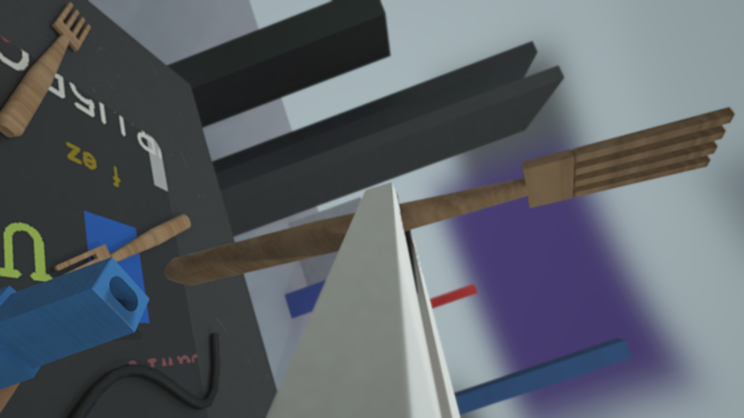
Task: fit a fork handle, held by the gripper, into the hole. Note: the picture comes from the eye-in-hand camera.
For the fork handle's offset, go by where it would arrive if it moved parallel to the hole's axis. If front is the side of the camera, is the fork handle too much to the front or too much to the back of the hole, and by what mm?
Too much to the front, 2 mm.
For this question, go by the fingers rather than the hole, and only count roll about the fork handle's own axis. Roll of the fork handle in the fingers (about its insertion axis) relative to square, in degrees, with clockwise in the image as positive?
-26°
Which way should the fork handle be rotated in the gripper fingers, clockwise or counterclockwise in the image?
Clockwise
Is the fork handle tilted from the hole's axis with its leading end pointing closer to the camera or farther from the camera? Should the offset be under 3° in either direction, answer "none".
farther
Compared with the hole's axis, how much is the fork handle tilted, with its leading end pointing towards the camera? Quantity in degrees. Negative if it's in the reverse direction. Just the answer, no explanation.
-15
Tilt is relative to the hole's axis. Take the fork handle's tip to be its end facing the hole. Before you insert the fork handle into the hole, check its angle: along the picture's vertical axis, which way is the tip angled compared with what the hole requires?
Up
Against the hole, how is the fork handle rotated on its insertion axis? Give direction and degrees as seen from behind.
Anticlockwise 26°
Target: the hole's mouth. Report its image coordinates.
(124, 293)
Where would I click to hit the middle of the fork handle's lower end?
(173, 274)
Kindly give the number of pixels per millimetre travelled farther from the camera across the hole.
2.2
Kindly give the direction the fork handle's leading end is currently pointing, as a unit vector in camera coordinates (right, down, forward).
[-0.92, 0.24, 0.30]
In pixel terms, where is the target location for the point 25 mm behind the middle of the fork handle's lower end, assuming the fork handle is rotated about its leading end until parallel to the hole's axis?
(249, 247)
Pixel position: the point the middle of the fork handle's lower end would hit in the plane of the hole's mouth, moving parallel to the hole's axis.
(118, 294)
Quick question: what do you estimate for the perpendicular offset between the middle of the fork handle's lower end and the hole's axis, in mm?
2
